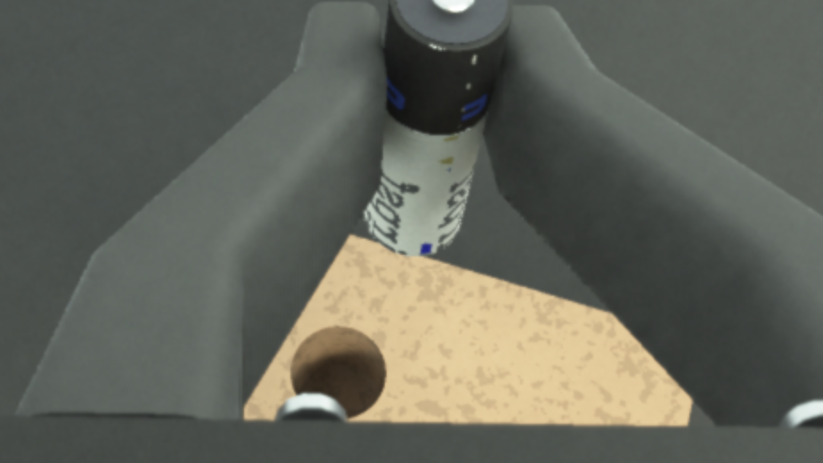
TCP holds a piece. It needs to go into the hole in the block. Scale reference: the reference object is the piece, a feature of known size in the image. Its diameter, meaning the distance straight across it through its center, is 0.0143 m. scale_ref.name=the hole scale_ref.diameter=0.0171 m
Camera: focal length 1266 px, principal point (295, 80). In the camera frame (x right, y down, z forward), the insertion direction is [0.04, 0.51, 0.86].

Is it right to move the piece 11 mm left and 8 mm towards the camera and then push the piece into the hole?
No. Tilt the piece's tail end 3 degrees left and 5 degrees towards the camera, pivoting on its tip. Then make that move, and guide it straight in.
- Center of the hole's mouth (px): (338, 372)
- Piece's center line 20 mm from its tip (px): (425, 140)
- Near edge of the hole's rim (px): (336, 419)
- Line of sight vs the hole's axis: 18 degrees
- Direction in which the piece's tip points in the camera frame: [-0.02, 0.58, 0.81]
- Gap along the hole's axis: 49 mm
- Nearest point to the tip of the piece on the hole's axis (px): (332, 265)
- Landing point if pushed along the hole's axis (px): (402, 329)
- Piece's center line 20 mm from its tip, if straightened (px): (417, 152)
